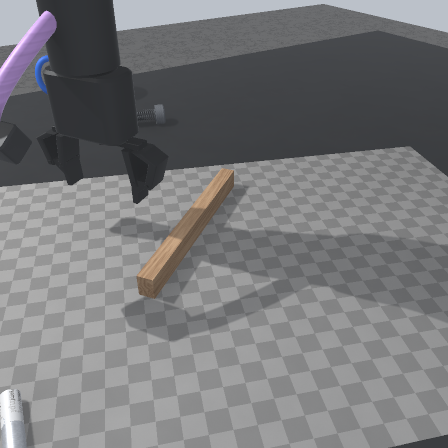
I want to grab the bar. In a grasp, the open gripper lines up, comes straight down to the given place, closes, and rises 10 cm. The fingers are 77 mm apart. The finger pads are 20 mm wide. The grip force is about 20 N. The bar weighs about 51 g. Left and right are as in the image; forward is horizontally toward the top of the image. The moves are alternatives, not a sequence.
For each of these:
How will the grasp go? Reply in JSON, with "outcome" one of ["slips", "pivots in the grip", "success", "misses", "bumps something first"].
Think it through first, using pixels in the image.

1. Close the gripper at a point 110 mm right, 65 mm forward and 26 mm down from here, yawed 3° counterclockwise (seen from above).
Open fingertips: [186, 173] and [245, 186]
Their height above the table: 31 mm
Way in: clear.
Between the pads: nothing. They close 7 mm short of it.
Answer: {"outcome": "misses"}

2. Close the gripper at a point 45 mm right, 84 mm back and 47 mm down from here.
Open fingertips: [110, 266] and [178, 290]
Their height above the table: 10 mm
Way in: clear.
The fingers overlap it by 13 mm from their tips.
Width at the pads: 16 mm
Once gripped, the pads press on it head-on.
Weight: about 51 g
Center of mass: [193, 223], 97 mm horizontally from the middle of where it's gripped
The pads can hold that.
Answer: {"outcome": "success"}

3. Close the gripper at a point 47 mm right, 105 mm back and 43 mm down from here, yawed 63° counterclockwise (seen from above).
Open fingertips: [102, 309] and [178, 273]
Their height above the table: 14 mm
Way in: clear.
The fingers overlap it by 10 mm from their tips.
They meet a corner or a slope.
That's too steep for friction to hold.
Answer: {"outcome": "slips"}

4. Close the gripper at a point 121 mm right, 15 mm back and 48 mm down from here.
Open fingertips: [192, 226] and [257, 245]
Their height above the table: 9 mm
Way in: a finger hits the bar at [187, 220].
Answer: {"outcome": "bumps something first"}

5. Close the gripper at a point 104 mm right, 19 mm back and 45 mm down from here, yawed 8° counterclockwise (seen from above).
Open fingertips: [174, 228] and [243, 242]
Their height above the table: 12 mm
Way in: clear.
The fingers overlap it by 11 mm from their tips.
Width at the pads: 18 mm
Once gripped, the pads press on it head-on.
Weight: about 51 g
Center of mass: [193, 223], 16 mm horizontally from the middle of where it's gripped
The pads can hold that.
Answer: {"outcome": "success"}

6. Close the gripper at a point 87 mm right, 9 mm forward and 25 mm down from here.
Open fingertips: [162, 196] and [224, 213]
Their height above the table: 32 mm
Way in: clear.
Between the pads: nothing. They close 9 mm short of it.
Answer: {"outcome": "misses"}

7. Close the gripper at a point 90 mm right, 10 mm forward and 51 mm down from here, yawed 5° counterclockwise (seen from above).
Open fingertips: [165, 217] and [228, 231]
Their height above the table: 5 mm
Way in: clear.
The fingers overlap it by 18 mm from their tips.
Width at the pads: 16 mm
Once gripped, the pads press on it head-on.
Weight: about 51 g
Center of mass: [193, 223], 6 mm horizontally from the middle of where it's gripped
The pads can hold that.
Answer: {"outcome": "success"}

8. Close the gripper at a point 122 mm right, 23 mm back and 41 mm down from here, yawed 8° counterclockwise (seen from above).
Open fingertips: [190, 228] and [261, 241]
Their height above the table: 16 mm
Way in: a finger hits the bar at [186, 227].
Answer: {"outcome": "bumps something first"}
